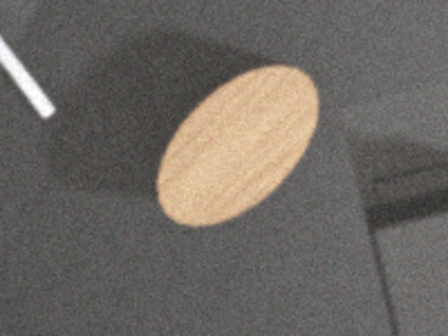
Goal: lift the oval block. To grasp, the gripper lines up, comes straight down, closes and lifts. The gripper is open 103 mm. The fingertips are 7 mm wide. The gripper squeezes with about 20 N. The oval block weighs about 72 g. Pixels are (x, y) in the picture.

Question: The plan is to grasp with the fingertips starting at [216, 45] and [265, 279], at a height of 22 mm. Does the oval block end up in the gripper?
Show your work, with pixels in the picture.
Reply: Way in: clear.
The fingers overlap it by 17 mm from their tips.
Width at the pads: 53 mm
Once gripped, the pads press on it about 15° from head-on.
Weight: about 72 g
Center of mass: [241, 140], 2 mm horizontally from the middle of where it's gripped
The pads can hold that.
Answer: Yes
